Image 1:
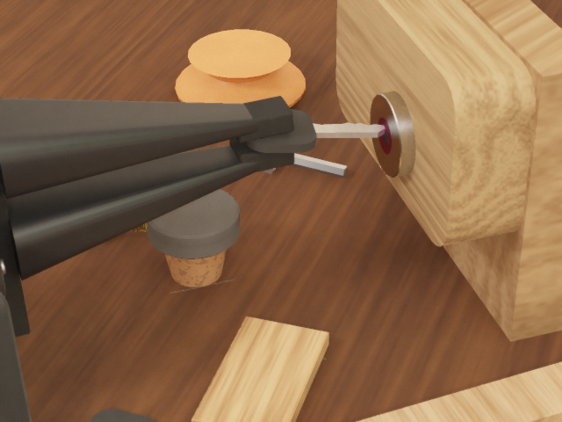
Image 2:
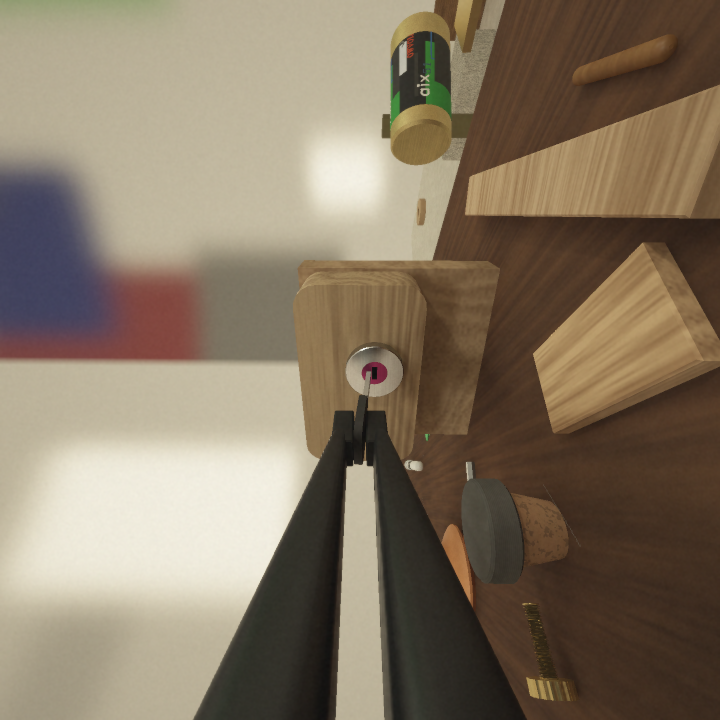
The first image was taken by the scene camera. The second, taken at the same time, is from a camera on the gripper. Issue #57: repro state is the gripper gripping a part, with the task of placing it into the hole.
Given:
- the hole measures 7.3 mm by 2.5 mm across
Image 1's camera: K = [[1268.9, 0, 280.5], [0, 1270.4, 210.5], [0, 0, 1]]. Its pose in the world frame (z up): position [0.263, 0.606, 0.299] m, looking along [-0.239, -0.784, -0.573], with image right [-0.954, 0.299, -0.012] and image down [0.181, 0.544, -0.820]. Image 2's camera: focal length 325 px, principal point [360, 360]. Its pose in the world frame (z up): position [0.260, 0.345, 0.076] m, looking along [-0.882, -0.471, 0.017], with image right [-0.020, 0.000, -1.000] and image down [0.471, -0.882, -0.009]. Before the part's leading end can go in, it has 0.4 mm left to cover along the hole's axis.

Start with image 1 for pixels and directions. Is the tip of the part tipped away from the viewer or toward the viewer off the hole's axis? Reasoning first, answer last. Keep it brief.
If it were straight, the part would be seen about 71° from end-on
It's seen about 75° from end-on
Its tail end leans 75 - 71 = 4° away from the viewer, so its tip points toward the viewer
Answer: toward
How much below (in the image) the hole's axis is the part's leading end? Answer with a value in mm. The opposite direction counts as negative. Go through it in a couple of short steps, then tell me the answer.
Tip at [384, 129], hole at [384, 135]
Gap along the axis ≈ 0.4 mm
Pushed straight in, it lands at [385, 129]
Its miss has a component of 6.1 px toward the top of the picture
Scale that way ≈ 2.95 px/mm
Offset = 6.1 / 2.95 = 2.1 mm
Answer: -2.1
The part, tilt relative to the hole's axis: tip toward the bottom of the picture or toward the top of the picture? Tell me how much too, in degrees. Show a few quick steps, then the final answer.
Tip at [384, 129]
30 mm back along its center line: [297, 130]
If it were straight, that would be at [300, 144]
The difference has a component of 14.5 px toward the top of the picture
At about 3.0 px/mm, that's 14.5 / 3.0 = 4.8 mm
Its tail end leans asin(4.8 / 30) = 9° that way, so its tip points toward the bottom of the picture
Answer: 9 degrees down
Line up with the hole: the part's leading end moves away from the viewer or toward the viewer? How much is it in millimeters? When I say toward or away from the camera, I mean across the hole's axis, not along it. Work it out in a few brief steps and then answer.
Image 1: tip at [384, 129], hole at [384, 135]
Image 2: tip at [369, 373], hole at [374, 373]
Let g be the gap along the axis, d the offset away from image 1's camera, and s the offset downward in image 1
s ≈ -2.1 mm
In image 1 it looks -0.2 mm out along the axis: 0.95 g + 0.33 d = -0.2
In image 2 it looks -0.1 mm out along the axis: 0.51 g + 0.74 d - 0.43 s = -0.1
Solving: g = 0.3 mm, d = -1.6 mm
Answer: 1.6 mm away
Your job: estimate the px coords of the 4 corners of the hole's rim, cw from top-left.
[381, 127], [388, 137], [388, 144], [380, 133]
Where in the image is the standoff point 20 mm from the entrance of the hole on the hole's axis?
[329, 145]
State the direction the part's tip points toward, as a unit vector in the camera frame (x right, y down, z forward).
[0.98, -0.02, 0.17]
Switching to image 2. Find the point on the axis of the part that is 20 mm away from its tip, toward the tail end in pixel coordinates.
[365, 401]
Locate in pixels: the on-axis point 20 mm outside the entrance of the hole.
[375, 396]
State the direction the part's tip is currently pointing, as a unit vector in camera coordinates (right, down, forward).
[0.11, -0.60, 0.80]
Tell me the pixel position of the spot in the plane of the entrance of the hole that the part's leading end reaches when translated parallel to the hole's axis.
[369, 372]
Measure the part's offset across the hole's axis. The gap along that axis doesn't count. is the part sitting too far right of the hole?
no
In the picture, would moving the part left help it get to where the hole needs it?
No
